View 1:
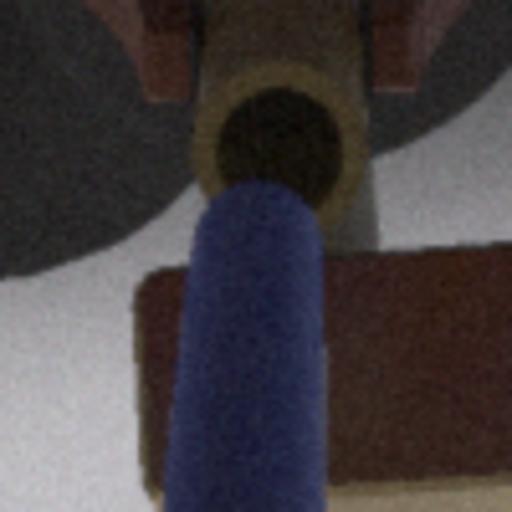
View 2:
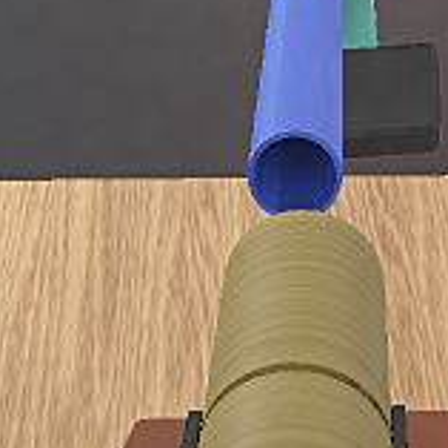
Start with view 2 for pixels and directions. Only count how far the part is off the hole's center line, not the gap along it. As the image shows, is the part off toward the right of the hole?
No

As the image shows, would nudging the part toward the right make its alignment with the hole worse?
No

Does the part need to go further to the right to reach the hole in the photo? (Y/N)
Y
